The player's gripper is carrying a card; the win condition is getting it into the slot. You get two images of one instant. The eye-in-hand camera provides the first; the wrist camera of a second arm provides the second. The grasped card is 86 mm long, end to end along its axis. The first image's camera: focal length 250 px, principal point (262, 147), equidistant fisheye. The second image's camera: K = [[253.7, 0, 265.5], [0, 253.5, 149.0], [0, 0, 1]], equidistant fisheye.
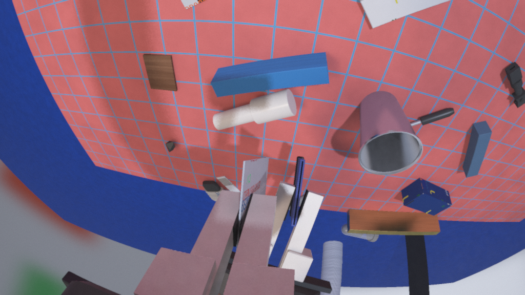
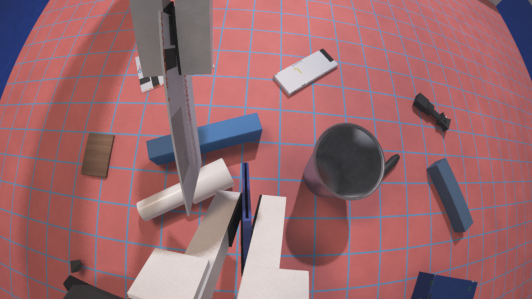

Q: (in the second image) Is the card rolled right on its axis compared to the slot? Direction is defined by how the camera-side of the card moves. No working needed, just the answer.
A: yes
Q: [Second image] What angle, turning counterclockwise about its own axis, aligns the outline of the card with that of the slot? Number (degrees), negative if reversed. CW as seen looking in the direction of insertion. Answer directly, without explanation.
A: -2
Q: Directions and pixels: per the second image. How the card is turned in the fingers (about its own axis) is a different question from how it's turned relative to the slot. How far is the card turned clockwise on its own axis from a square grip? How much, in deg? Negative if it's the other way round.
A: 0
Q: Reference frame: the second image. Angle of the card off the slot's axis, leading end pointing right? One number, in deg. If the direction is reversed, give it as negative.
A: 3
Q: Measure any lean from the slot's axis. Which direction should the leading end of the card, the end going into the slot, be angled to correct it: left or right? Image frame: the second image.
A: left
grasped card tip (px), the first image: (265, 189)
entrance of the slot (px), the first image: (298, 193)
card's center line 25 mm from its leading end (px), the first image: (260, 194)
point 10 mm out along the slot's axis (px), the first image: (298, 196)
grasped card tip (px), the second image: (195, 185)
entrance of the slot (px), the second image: (246, 186)
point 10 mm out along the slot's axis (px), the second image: (246, 169)
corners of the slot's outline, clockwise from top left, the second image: (244, 163), (246, 163), (248, 216), (245, 216)
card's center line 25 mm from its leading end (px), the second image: (188, 142)
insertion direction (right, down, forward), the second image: [-0.04, 0.91, 0.41]
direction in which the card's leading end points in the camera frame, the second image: [0.02, 0.91, 0.41]
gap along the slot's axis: 0.2 mm
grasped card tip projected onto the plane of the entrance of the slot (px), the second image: (195, 185)
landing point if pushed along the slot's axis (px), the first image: (265, 189)
